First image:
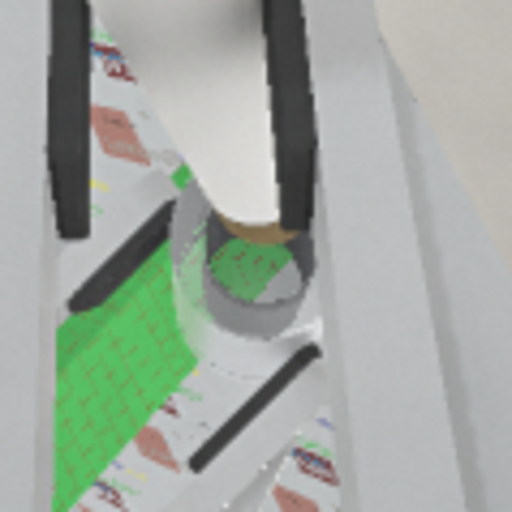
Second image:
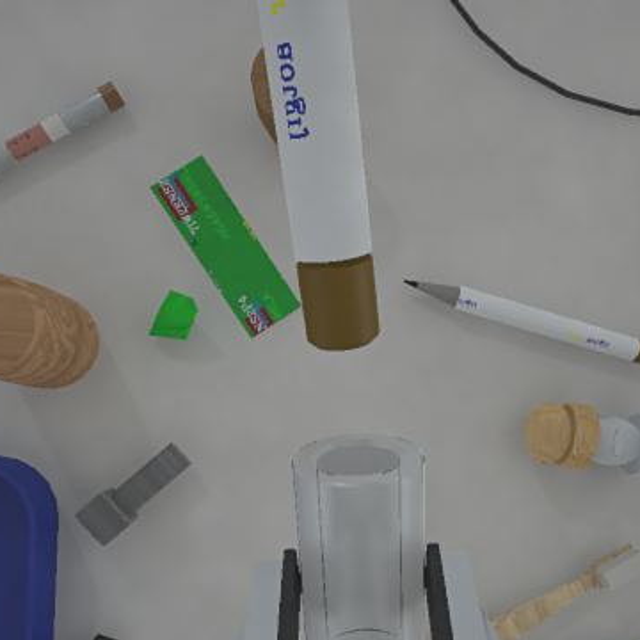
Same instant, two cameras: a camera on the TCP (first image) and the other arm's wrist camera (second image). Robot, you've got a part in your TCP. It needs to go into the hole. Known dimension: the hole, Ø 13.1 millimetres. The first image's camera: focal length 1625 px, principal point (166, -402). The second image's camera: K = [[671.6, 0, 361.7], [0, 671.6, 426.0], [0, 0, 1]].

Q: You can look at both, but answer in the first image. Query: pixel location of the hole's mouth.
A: (262, 239)
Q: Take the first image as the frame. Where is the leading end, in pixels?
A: (266, 191)
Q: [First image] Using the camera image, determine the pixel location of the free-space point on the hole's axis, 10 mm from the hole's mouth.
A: (265, 222)
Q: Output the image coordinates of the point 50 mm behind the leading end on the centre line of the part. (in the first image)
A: (210, 64)
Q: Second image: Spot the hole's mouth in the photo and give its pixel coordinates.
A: (357, 456)
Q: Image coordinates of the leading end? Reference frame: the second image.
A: (344, 341)
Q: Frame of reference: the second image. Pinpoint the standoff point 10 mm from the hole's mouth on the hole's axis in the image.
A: (355, 394)
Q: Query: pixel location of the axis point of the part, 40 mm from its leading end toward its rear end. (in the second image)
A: (305, 27)
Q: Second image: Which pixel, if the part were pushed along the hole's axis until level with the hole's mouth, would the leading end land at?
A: (349, 454)
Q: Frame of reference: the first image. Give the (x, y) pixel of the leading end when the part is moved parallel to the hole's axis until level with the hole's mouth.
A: (260, 223)
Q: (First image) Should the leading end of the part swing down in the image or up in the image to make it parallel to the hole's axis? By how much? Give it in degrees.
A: 0°
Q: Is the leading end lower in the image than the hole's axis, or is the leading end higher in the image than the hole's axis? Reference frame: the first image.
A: higher
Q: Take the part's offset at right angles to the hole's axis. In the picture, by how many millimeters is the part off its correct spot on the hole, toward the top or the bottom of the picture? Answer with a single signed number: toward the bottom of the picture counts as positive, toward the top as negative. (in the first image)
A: -1.7 mm
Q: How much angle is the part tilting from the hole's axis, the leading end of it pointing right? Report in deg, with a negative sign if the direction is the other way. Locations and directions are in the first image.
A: 7
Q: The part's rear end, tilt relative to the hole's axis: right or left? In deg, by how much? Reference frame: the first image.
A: left, 7°
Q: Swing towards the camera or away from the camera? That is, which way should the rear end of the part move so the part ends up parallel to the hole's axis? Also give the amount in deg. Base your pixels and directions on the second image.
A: away, 5°
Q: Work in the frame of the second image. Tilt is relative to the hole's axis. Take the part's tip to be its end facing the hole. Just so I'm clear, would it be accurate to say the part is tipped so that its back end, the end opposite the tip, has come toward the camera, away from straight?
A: Yes
